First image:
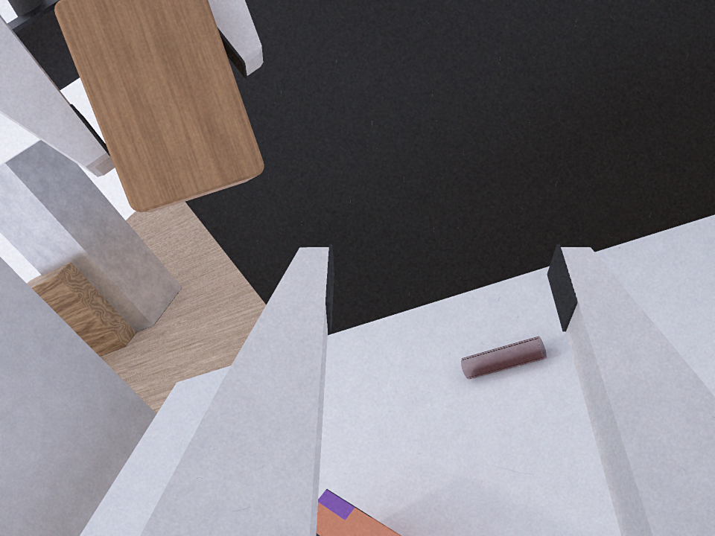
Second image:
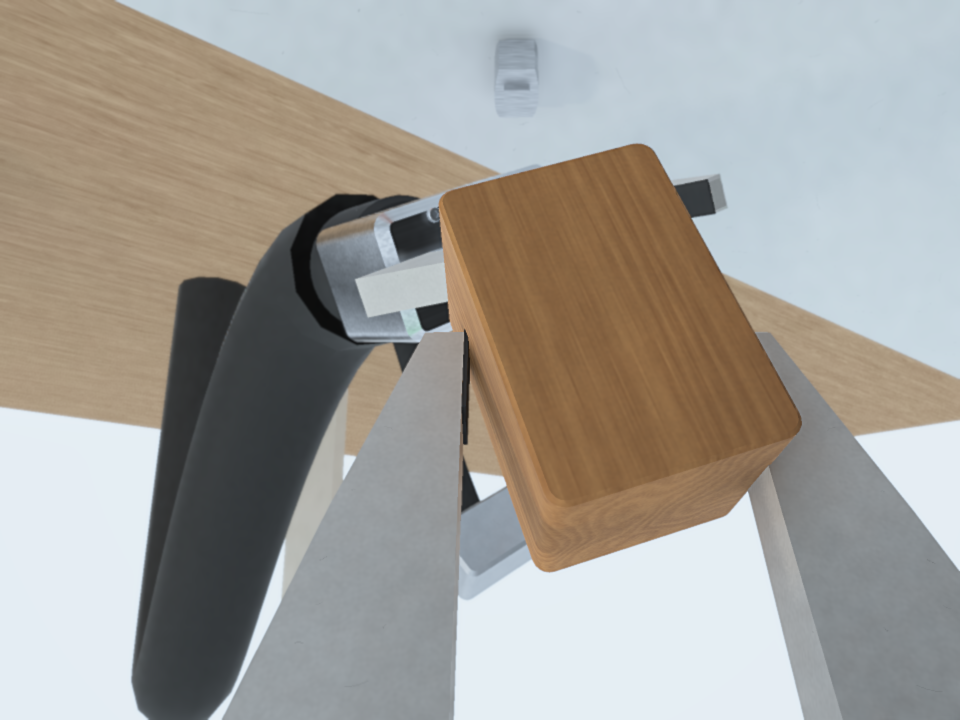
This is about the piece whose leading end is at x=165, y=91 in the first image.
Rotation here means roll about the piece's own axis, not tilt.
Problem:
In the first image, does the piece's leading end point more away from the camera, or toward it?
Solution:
Toward

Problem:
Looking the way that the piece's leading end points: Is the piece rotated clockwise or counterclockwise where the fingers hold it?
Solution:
Counterclockwise

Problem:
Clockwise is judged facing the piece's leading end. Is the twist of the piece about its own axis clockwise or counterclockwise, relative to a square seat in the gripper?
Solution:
Clockwise

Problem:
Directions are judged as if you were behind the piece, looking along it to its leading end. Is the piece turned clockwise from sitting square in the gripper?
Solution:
No

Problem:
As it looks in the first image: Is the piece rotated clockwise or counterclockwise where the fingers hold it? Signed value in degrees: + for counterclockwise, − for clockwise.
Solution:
-18
